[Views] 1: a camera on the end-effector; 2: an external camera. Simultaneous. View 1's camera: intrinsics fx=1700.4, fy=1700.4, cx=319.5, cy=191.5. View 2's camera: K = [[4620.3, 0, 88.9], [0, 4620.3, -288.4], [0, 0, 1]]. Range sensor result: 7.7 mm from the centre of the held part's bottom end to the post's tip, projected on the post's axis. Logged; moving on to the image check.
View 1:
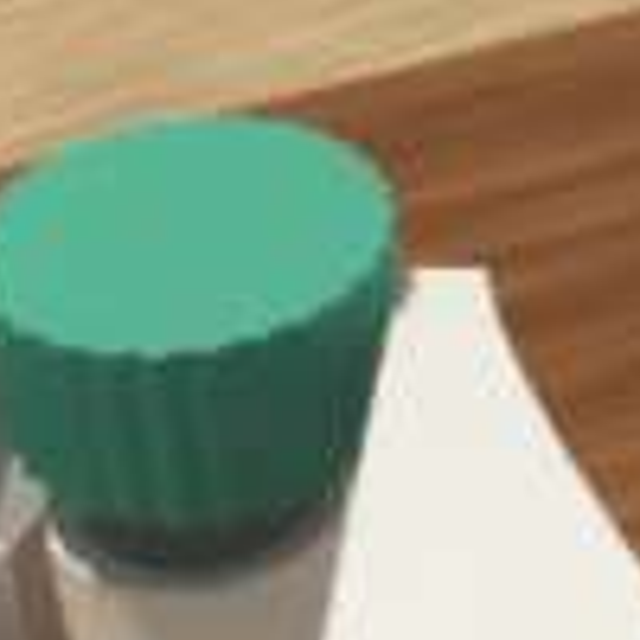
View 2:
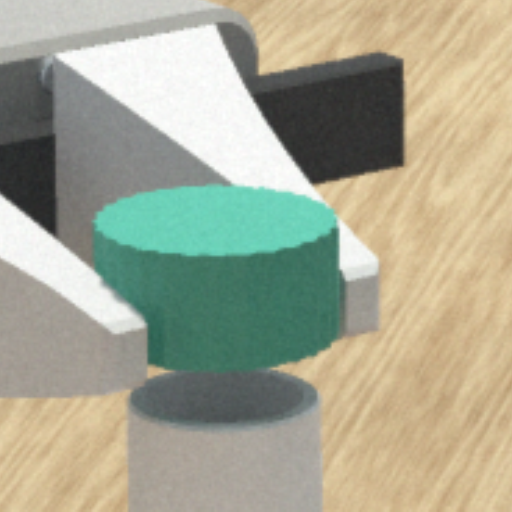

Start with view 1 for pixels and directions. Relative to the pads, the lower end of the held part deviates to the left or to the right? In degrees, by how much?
0°

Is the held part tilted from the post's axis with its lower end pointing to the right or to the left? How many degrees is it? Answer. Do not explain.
0°

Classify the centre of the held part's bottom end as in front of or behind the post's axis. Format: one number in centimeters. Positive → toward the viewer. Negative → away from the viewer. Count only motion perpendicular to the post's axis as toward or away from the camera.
-0.04

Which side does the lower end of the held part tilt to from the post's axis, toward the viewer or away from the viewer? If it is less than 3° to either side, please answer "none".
none
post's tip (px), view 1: (197, 479)
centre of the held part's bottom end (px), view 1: (204, 385)
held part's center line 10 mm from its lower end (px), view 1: (186, 262)
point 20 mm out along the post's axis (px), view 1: (161, 239)
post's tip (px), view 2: (223, 395)
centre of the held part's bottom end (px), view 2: (217, 333)
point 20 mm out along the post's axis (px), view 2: (221, 222)
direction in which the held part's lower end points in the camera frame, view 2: [0.02, 0.98, 0.18]
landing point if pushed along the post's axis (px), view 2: (218, 399)
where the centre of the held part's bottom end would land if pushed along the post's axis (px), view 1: (216, 472)
